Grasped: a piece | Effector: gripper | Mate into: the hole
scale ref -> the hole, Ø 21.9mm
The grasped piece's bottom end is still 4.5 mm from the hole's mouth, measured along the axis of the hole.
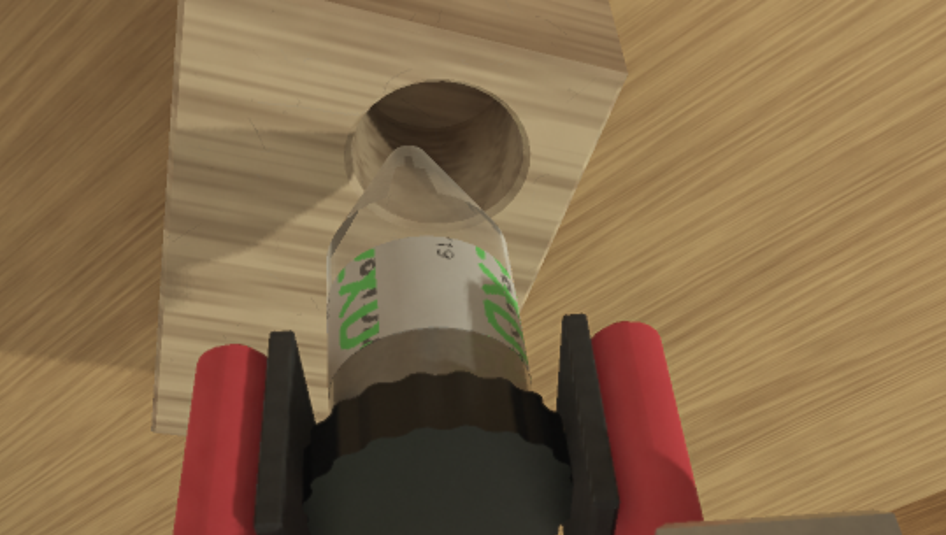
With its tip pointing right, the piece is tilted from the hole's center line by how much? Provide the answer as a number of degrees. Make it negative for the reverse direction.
-2

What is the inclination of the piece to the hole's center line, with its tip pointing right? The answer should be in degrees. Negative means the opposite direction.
-2

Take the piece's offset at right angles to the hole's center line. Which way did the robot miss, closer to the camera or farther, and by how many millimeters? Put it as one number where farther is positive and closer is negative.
-3.4 mm

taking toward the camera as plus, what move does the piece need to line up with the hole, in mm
-3.4 mm

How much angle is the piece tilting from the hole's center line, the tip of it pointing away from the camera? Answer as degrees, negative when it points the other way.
0
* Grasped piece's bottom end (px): [408, 162]
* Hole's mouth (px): [437, 161]
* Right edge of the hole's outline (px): [523, 158]
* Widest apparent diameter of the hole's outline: 173 px
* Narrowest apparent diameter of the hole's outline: 142 px
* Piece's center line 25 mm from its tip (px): [422, 310]
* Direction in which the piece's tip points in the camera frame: [-0.11, -0.79, 0.60]
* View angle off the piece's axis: 37°
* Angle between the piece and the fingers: 2°
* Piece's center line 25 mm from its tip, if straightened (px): [413, 310]
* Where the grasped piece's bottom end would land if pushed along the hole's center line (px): [407, 139]
